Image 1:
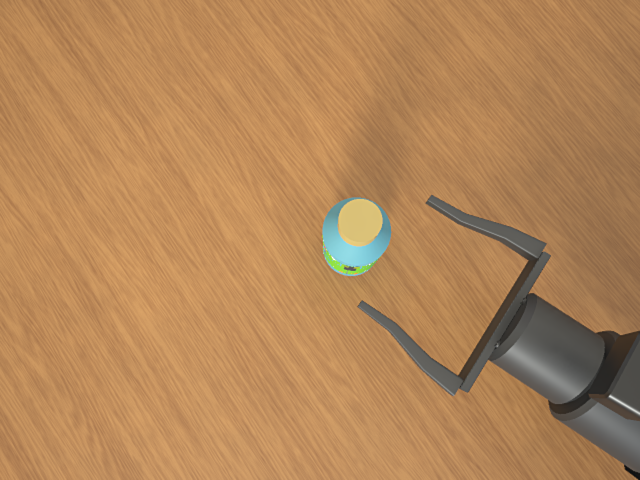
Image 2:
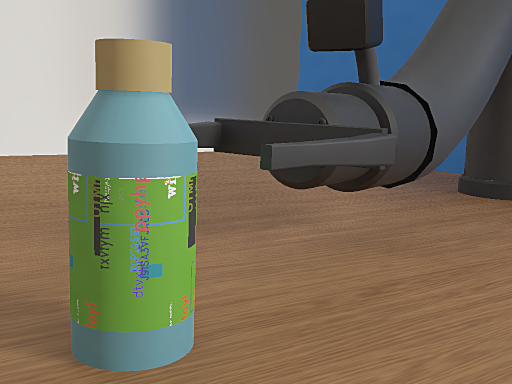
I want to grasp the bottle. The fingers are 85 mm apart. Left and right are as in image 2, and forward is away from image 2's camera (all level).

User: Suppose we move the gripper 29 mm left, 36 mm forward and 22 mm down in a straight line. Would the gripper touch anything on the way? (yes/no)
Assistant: no
